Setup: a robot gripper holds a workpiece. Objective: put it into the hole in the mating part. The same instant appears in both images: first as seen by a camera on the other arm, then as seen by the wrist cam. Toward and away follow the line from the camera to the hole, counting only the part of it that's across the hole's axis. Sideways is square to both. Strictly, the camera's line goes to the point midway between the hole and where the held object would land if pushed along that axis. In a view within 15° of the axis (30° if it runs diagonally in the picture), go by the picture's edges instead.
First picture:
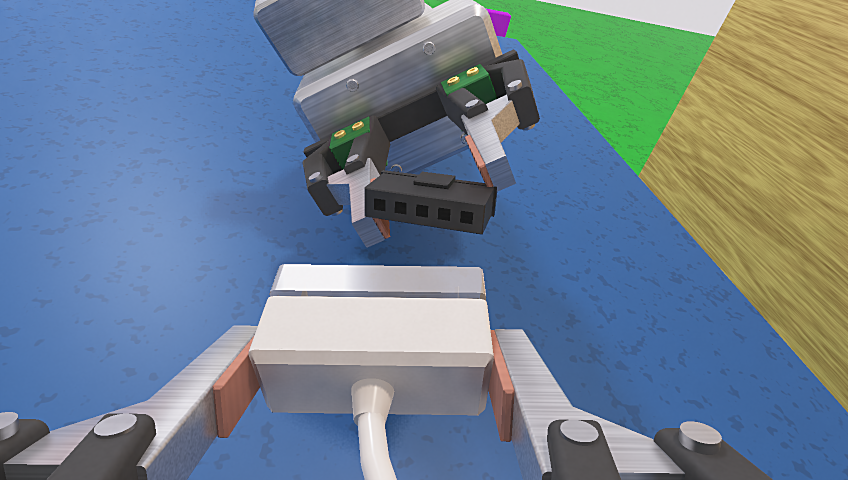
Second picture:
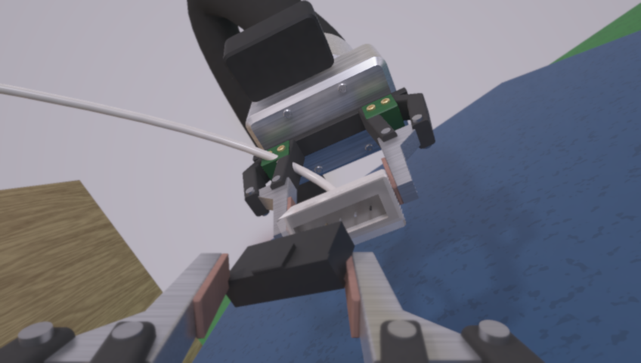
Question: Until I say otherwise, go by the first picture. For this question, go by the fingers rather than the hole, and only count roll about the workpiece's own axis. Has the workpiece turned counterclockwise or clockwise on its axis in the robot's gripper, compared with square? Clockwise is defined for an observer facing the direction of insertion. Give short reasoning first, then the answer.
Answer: Across its leading end, its midline runs from (364, 202) to (483, 220)
Square in the fingers, that would run from (370, 229) to (479, 190)
So it's rolled about 28° counterclockwise
Answer: Counterclockwise
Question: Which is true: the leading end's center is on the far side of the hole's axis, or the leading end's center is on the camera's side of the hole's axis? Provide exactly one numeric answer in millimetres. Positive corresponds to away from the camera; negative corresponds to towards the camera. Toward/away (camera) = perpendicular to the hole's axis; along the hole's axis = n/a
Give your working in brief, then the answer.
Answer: The first picture: leading end at (422, 211), hole at (382, 297)
The second picture: leading end at (298, 245), hole at (339, 222)
Let g be the gap along the axis, d the offset away from the first picture's camera, and s the offset to the right in the first picture
s ≈ 8.2 mm
In the first picture it looks 23.4 mm out along the axis: 0.73 g - 0.69 d + 0.04 s = 23.4
In the second picture it looks 10.2 mm out along the axis: 0.27 g + 0.67 d + 0.69 s = 10.2
Solving: g = 27.5 mm, d = -4.3 mm
Answer: -4.3
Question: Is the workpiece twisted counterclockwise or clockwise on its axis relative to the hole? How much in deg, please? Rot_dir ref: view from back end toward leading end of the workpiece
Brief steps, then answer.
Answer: Across its leading end, its midline runs from (364, 202) to (483, 220)
Matched to the hole, that would run from (364, 202) to (483, 220)
So it's rolled about 0°
Answer: 0 degrees
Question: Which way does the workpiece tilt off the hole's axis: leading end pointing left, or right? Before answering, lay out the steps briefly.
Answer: Leading end at (422, 211)
10 mm back along its center line: (432, 198)
If it were straight, that would be at (422, 190)
The difference has a component of 10.4 px right
At about 3.55 px/mm, that's 10.4 / 3.55 = 2.9 mm
Its back end leans asin(2.9 / 10) = 17° that way, so its leading end points left
Answer: Left
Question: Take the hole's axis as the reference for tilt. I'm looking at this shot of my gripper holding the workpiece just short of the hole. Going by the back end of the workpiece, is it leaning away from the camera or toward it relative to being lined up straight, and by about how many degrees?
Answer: Away from the camera, 14°
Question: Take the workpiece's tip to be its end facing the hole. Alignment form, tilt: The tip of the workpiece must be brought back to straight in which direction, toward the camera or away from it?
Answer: The tip must be brought back 14° away from the camera.
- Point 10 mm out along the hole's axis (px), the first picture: (385, 267)
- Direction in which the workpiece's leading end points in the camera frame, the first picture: [-0.28, 0.39, -0.87]
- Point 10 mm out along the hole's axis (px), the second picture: (336, 230)
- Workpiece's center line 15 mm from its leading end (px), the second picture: (278, 281)
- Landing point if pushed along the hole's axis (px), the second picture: (313, 221)
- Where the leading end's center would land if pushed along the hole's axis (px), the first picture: (420, 284)
